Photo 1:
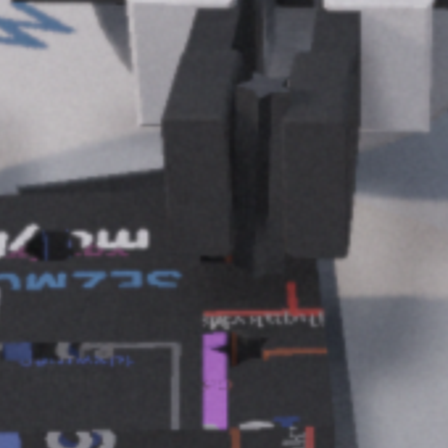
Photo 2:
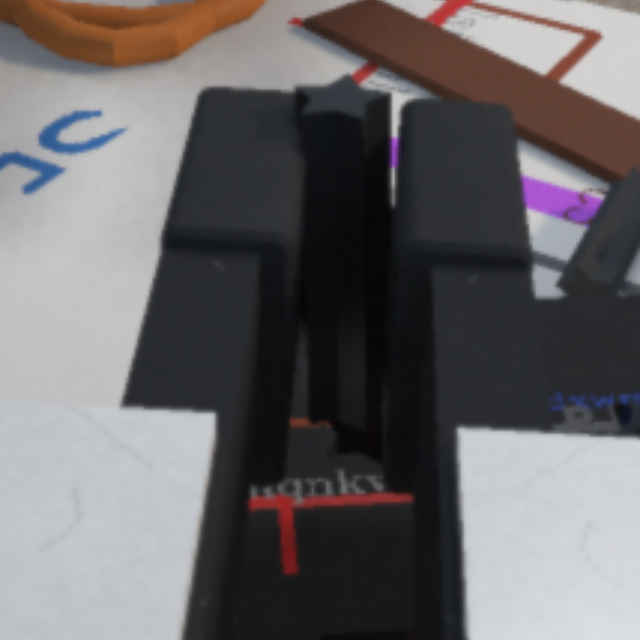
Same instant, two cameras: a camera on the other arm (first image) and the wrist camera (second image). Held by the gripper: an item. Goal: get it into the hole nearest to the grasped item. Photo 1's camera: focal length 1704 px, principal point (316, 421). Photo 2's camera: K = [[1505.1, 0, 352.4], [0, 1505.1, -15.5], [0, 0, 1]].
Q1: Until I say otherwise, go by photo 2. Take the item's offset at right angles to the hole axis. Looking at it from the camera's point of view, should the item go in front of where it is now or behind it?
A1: behind
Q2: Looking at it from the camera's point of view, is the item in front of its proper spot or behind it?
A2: front
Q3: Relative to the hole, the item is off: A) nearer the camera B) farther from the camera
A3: A
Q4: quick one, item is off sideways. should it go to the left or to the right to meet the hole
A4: to the right
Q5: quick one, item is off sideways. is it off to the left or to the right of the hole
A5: to the left
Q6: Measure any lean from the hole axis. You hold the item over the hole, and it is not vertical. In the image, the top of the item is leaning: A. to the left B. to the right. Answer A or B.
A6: A
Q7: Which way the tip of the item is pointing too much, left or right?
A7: It points too much to the right.
